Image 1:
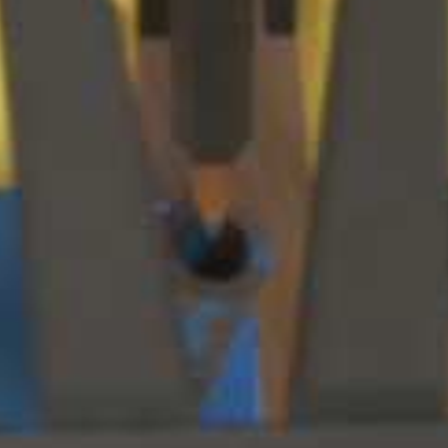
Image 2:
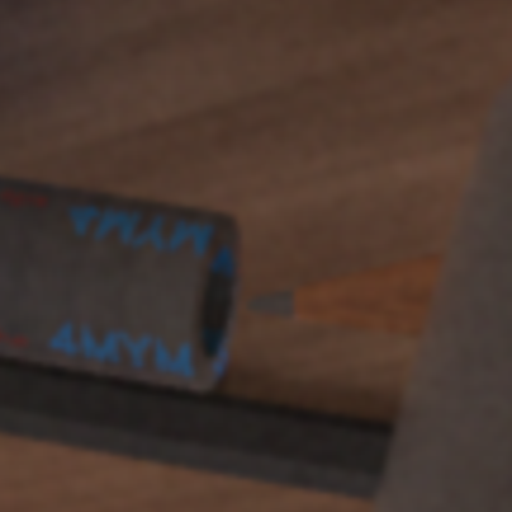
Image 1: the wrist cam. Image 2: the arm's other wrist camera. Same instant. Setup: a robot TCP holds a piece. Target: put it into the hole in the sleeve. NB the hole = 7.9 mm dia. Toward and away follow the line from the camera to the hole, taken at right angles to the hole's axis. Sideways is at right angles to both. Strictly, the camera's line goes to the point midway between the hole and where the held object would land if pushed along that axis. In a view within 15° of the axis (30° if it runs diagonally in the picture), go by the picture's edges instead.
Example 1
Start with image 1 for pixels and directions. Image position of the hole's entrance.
(212, 245)
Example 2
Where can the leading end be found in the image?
(212, 235)
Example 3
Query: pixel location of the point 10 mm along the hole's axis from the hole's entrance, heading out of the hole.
(239, 187)
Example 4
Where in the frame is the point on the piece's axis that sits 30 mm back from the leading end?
(212, 32)
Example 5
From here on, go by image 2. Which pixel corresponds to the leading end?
(247, 304)
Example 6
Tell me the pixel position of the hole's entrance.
(217, 302)
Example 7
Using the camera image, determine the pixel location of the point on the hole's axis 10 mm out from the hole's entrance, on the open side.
(359, 325)
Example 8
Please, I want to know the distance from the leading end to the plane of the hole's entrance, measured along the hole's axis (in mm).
2.3 mm
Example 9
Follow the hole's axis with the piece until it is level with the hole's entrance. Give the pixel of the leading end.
(215, 299)
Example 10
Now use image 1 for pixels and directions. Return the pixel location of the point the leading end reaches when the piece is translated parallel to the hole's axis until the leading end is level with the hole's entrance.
(207, 248)
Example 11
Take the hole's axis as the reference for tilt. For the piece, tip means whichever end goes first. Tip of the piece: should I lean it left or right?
Left.
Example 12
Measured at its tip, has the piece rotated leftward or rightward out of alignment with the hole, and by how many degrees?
Rightward, 14°
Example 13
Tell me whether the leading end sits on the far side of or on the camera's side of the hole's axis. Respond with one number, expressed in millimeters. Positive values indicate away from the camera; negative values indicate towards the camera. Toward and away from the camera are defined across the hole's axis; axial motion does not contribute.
-0.5
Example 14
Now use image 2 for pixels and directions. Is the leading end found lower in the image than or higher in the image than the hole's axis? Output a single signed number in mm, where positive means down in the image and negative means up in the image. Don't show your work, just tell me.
-0.2
